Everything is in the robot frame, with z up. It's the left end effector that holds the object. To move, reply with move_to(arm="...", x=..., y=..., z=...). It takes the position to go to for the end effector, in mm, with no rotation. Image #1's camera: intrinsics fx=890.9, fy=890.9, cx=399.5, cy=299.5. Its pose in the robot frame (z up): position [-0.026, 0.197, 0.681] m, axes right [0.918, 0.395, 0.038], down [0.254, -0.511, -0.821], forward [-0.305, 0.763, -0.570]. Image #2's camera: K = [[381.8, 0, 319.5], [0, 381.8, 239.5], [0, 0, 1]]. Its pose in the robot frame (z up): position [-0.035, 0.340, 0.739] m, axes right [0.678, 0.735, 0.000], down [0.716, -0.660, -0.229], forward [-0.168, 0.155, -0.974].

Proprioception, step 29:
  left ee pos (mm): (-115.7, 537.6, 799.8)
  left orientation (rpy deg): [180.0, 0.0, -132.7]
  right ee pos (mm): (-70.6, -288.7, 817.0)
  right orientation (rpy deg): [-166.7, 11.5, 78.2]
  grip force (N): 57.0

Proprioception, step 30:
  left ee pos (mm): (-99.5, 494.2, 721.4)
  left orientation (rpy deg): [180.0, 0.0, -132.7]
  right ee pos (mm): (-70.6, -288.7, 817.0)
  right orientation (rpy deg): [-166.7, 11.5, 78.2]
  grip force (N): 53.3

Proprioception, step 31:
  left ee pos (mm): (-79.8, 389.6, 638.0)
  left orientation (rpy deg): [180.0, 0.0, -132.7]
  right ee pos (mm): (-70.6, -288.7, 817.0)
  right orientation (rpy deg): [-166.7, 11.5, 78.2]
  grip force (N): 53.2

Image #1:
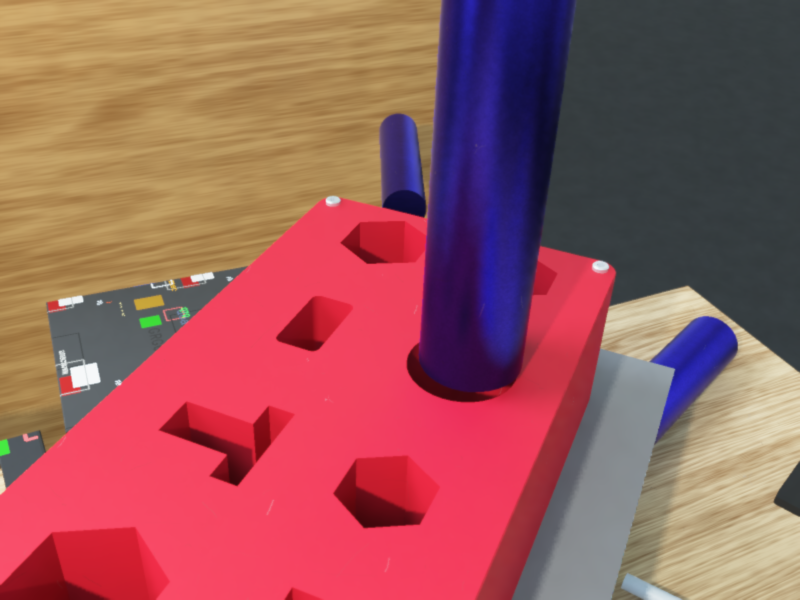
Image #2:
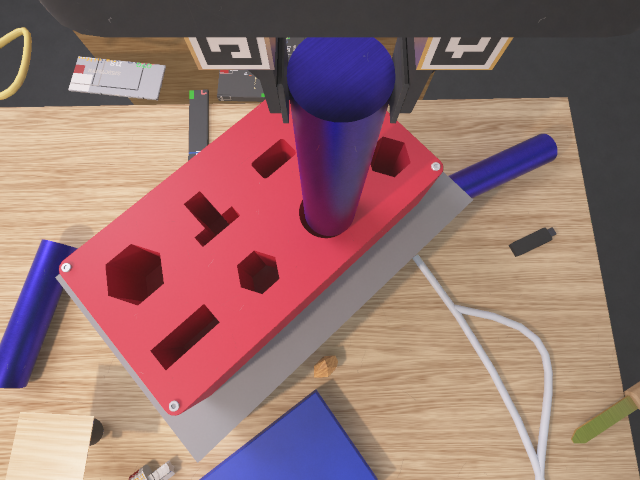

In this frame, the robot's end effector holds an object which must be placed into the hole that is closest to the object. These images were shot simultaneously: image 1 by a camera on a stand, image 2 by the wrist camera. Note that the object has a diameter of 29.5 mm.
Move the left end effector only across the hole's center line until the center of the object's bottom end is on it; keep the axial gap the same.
move_to(arm="left", x=-81.6, y=388.2, z=638.0)
